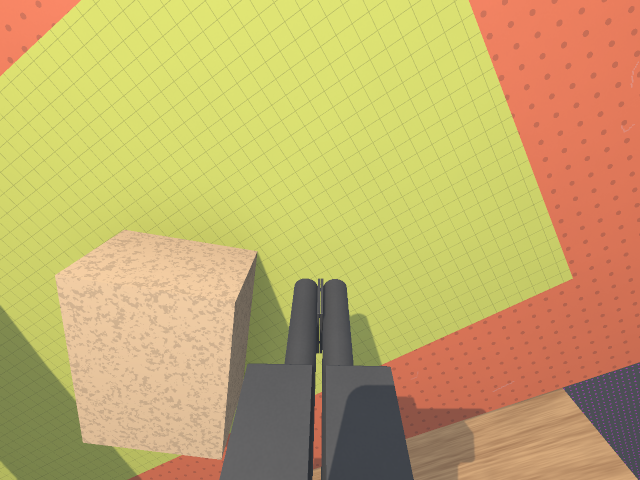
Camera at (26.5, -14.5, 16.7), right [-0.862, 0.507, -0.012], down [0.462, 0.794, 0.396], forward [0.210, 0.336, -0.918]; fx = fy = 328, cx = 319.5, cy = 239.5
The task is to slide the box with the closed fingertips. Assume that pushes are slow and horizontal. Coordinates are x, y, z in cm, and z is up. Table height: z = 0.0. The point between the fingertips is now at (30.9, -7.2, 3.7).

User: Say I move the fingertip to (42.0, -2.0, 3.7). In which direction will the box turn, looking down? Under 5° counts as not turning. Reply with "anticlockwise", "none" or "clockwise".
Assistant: clockwise
